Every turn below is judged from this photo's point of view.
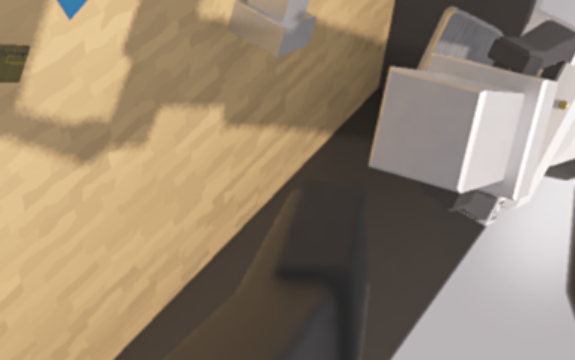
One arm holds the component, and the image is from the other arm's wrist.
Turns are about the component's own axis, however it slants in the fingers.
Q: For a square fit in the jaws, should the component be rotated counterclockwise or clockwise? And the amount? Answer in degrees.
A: Clockwise, 14°
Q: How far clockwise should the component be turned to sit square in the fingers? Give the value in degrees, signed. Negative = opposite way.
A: +14
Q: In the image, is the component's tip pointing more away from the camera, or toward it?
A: Toward
